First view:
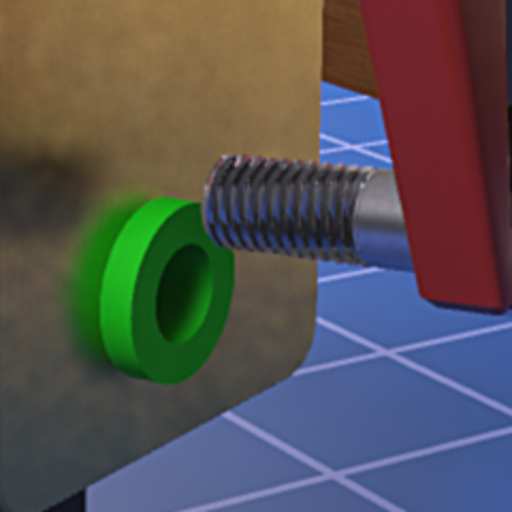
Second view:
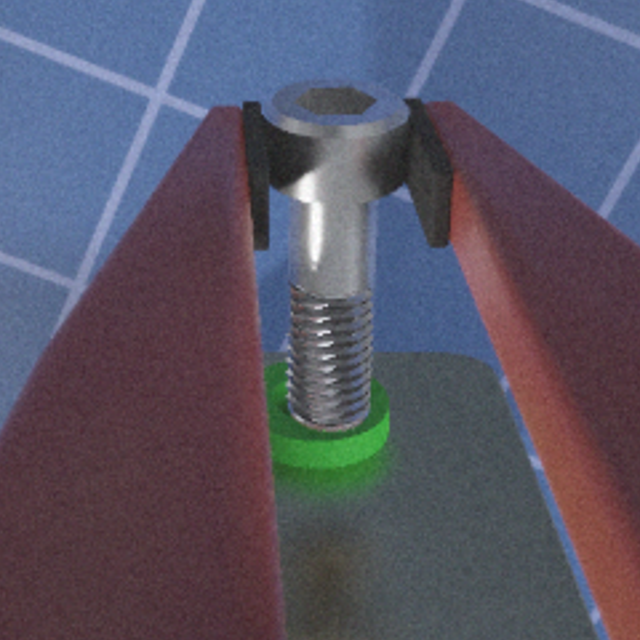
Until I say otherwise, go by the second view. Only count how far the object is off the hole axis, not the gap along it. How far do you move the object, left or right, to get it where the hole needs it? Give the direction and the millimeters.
2.2 mm left
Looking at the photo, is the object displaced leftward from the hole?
No
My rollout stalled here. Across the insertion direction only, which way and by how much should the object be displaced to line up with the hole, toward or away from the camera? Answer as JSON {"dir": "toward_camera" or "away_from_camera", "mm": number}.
{"dir": "away_from_camera", "mm": 13.5}
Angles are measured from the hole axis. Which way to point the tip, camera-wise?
Toward the camera.
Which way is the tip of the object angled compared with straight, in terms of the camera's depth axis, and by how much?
Away from the camera, 3.6°
